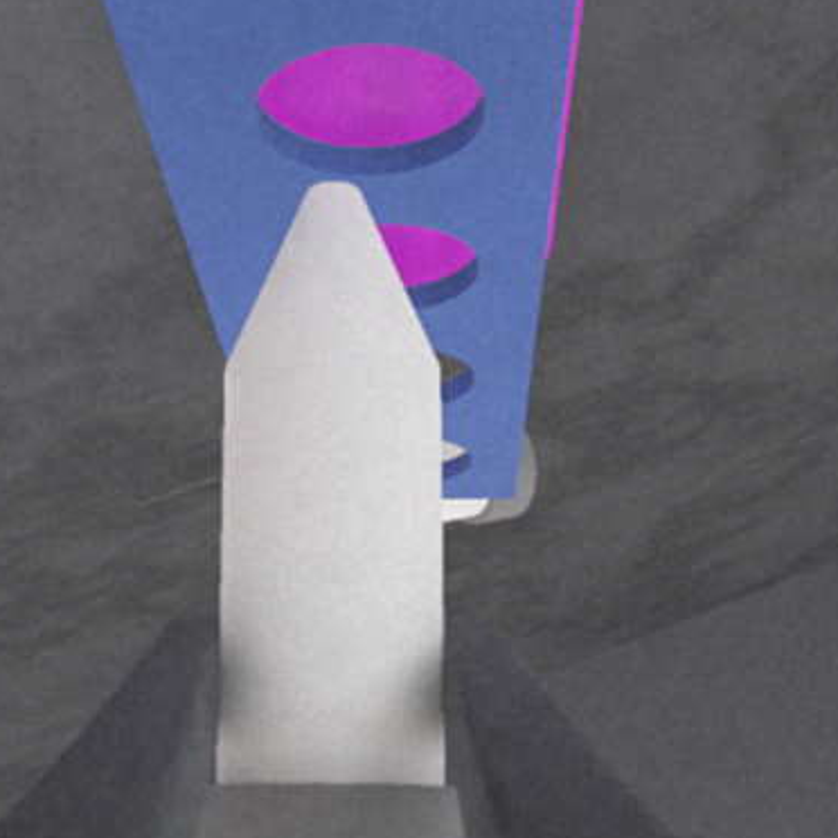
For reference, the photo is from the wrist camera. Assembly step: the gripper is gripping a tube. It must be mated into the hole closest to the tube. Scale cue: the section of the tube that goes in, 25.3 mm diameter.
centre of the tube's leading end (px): (333, 193)
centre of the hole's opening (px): (369, 114)
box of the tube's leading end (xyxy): [307, 181, 359, 204]
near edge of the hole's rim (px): (370, 44)
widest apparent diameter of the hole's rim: 232 px
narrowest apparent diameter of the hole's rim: 130 px
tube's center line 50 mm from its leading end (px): (331, 597)
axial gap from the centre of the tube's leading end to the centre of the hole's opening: 10.4 mm
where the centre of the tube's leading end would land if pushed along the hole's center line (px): (333, 119)

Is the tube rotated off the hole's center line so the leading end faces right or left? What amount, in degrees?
0°

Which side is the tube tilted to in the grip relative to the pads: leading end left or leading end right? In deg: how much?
0°

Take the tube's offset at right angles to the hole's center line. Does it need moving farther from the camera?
No.

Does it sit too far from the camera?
Yes.

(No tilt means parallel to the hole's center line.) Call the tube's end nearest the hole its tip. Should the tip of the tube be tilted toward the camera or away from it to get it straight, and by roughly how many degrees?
Away from the camera, 5°

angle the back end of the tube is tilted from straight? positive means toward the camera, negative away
-5°
